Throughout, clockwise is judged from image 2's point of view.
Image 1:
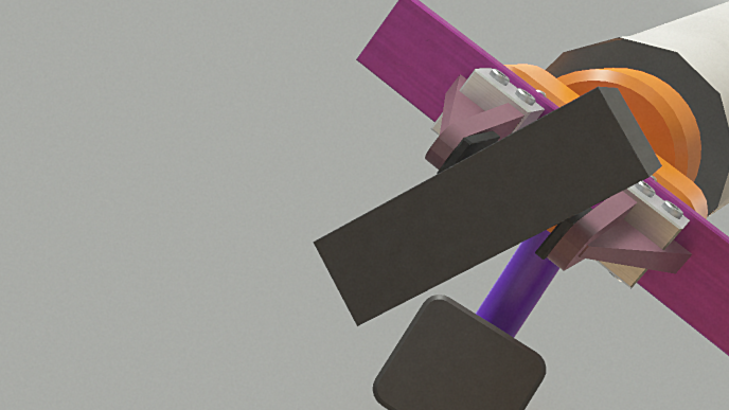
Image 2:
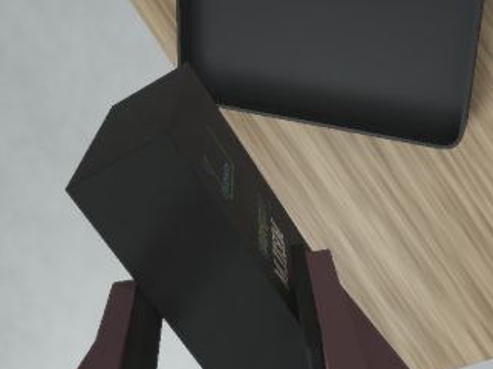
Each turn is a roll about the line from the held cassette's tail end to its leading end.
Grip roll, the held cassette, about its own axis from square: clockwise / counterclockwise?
counterclockwise

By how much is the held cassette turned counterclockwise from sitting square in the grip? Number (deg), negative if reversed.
+23
